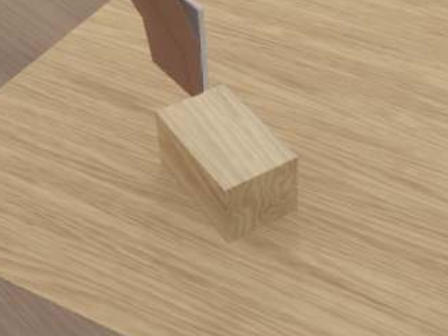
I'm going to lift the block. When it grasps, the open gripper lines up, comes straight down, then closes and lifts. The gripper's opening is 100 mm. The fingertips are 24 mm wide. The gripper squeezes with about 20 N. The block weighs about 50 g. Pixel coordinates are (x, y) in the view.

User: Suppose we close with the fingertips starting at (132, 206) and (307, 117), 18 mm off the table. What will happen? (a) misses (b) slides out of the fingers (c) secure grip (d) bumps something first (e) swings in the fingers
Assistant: c
